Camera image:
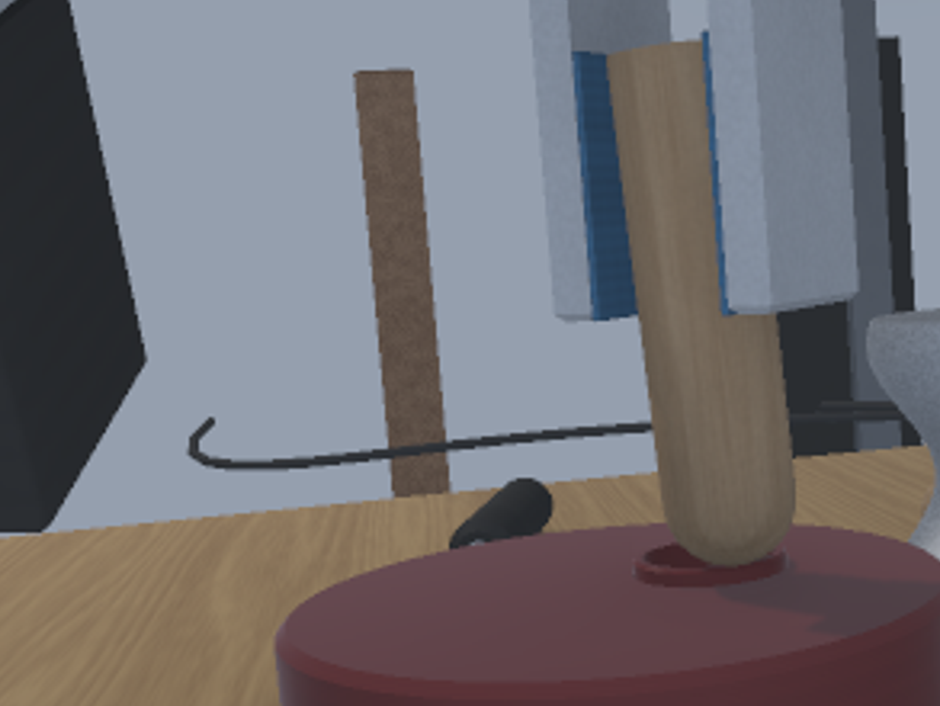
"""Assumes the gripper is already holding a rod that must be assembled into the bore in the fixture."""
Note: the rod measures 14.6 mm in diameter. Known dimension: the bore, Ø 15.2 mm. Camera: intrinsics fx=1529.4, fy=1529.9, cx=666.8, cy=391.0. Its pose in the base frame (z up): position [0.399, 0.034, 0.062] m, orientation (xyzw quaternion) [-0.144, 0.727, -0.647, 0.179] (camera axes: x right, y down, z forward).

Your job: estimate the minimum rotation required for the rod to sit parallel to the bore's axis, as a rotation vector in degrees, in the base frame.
[3, -2, 0]

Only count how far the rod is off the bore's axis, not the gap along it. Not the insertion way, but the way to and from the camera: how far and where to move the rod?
7.3 mm farther from the camera

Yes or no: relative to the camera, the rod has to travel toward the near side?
No

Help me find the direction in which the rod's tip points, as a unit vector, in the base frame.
[-0.03, -0.05, -1.00]

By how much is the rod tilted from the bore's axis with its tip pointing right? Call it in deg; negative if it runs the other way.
2.7

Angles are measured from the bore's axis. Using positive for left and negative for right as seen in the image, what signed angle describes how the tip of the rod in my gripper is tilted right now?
-2.7°

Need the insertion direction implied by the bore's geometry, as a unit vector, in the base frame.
[0.00, 0.00, -1.00]

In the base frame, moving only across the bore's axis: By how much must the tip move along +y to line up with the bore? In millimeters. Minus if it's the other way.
-5.3
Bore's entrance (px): (708, 552)
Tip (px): (736, 562)
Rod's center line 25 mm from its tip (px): (709, 335)
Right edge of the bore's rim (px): (775, 548)

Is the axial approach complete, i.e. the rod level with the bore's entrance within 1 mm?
Yes
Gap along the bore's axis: 0.2 mm
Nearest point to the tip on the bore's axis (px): (708, 550)
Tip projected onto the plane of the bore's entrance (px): (736, 564)
